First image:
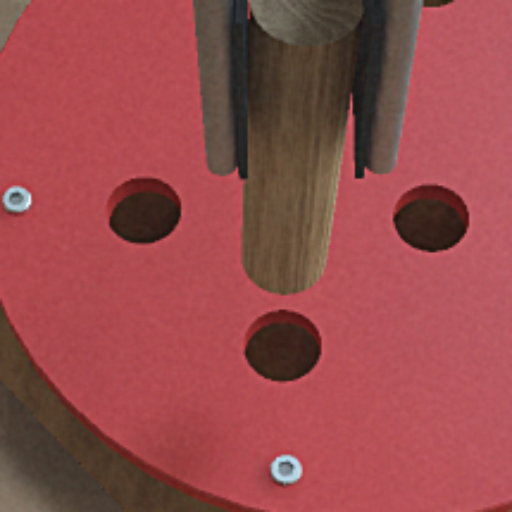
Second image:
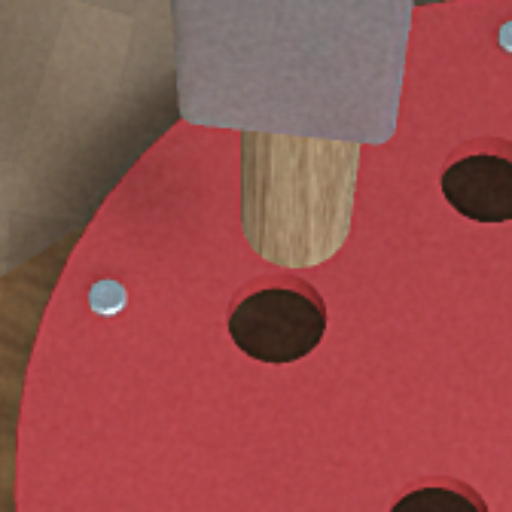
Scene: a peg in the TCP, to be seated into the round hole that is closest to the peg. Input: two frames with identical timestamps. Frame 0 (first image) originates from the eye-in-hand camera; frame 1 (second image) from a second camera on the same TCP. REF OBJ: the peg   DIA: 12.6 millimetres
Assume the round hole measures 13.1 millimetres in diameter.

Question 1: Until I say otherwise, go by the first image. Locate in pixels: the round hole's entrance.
(282, 345)
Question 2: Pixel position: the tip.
(284, 256)
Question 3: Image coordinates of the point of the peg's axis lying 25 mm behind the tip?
(292, 157)
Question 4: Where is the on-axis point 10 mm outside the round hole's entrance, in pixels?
(283, 318)
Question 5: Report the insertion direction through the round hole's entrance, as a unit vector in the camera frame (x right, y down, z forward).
[0.01, 0.29, 0.96]
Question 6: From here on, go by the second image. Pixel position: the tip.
(295, 217)
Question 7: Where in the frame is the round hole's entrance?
(276, 317)
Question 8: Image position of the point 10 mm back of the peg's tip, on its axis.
(298, 175)
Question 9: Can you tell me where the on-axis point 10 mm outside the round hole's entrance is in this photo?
(277, 281)
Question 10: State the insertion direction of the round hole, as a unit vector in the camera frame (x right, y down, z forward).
[0.01, 0.29, 0.96]
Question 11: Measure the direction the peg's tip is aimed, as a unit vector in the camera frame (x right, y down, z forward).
[0.00, 0.25, 0.97]
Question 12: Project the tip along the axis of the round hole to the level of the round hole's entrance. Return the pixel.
(291, 319)
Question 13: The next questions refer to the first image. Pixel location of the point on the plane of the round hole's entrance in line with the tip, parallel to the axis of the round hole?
(282, 334)
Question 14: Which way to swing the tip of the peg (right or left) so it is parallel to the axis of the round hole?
right
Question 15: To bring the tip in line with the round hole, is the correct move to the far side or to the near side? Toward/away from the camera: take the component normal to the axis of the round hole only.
near side
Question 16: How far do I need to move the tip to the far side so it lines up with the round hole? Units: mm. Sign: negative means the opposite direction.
-2.0
